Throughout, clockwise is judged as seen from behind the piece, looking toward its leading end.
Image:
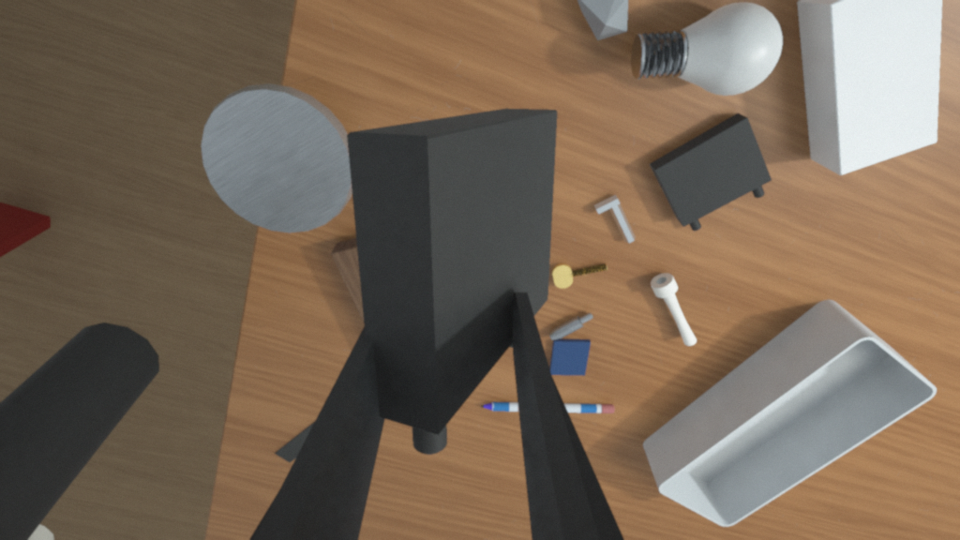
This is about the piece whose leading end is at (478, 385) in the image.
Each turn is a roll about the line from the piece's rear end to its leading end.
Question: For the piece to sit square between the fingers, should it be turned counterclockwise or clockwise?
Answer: counterclockwise
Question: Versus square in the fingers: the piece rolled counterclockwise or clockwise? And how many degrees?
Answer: 25 degrees clockwise
